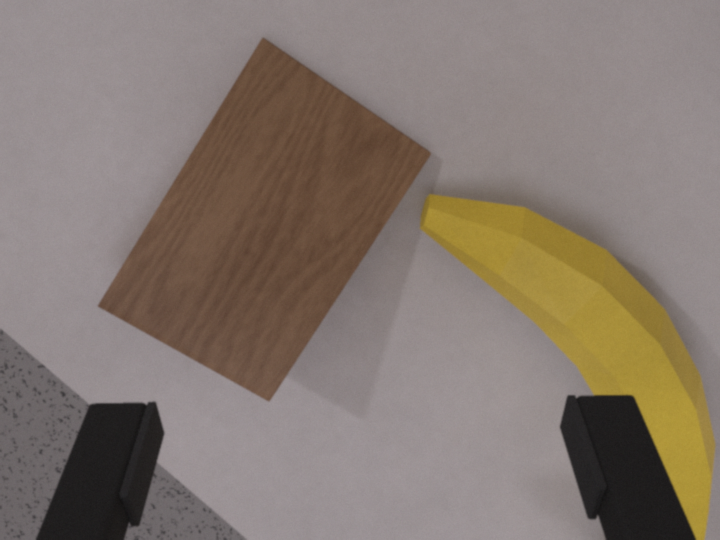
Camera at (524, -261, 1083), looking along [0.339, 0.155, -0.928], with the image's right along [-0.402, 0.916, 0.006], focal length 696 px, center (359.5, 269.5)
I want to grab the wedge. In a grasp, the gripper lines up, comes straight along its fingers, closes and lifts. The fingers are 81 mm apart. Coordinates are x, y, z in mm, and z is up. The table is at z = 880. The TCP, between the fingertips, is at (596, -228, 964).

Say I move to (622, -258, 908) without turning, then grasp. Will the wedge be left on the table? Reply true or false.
true
